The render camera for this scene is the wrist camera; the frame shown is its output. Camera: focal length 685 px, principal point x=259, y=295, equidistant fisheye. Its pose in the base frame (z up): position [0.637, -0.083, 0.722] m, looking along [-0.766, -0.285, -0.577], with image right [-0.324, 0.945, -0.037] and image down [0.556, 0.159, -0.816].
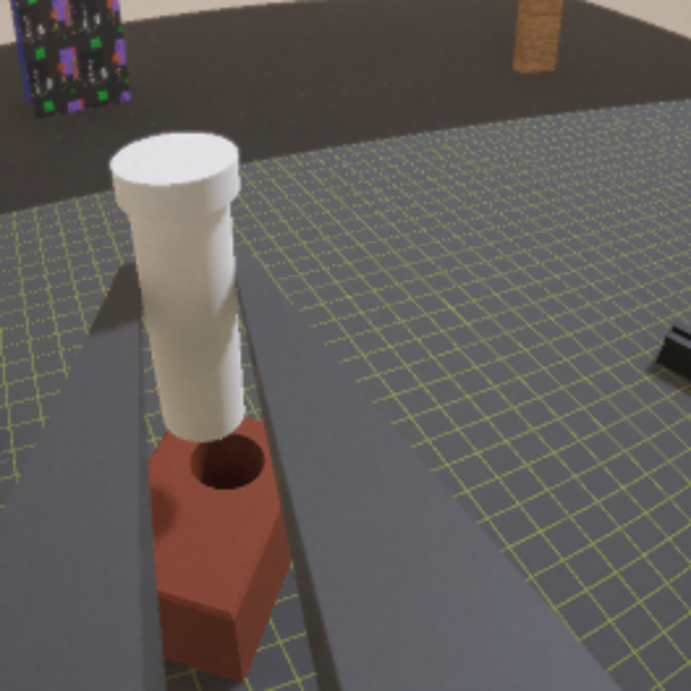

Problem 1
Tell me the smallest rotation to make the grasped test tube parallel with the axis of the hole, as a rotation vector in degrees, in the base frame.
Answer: [0, 0, 0]

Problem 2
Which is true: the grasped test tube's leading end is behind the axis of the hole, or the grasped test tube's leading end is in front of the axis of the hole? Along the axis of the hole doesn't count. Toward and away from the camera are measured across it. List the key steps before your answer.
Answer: Lower end at x=204, y=415, hole at x=227, y=460
Gap along the axis ≈ 22.4 mm
Pushed straight in, it lands at x=212, y=481
Its miss has a component of 18.9 px toward the viewer
Scale that way ≈ 3.15 px/mm
Offset = 18.9 / 3.15 = 6.0 mm
Final answer: in front

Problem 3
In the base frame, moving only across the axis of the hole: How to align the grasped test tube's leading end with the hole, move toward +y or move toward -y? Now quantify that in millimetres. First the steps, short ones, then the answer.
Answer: Move to the right ≈ 4.1 mm, along [-0.44, 0.90, 0.00]
Move away from the viewer ≈ 6.0 mm, along [-0.90, -0.44, 0.00]
y: 4.1 × 0.9 + 6.0 × -0.44 = 1.0 mm
Final answer: +y, 1.0 mm

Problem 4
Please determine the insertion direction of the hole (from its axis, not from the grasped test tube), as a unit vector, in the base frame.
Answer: [0.00, 0.00, -1.00]

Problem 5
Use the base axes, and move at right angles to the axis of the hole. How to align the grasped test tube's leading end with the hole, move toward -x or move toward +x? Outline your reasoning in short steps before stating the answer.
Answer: Move to the right ≈ 4.1 mm, along [-0.44, 0.90, 0.00]
Move away from the viewer ≈ 6.0 mm, along [-0.90, -0.44, 0.00]
x: 4.1 × -0.44 + 6.0 × -0.9 = -7.2 mm
Final answer: -x
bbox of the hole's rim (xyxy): [189, 433, 264, 489]
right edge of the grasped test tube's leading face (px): x=240, y=411
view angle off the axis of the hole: 41 deg
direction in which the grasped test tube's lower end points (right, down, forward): [0.04, 0.82, 0.58]
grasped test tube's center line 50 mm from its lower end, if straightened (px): x=179, y=206
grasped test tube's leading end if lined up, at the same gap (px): x=220, y=394
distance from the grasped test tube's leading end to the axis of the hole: 7.2 mm
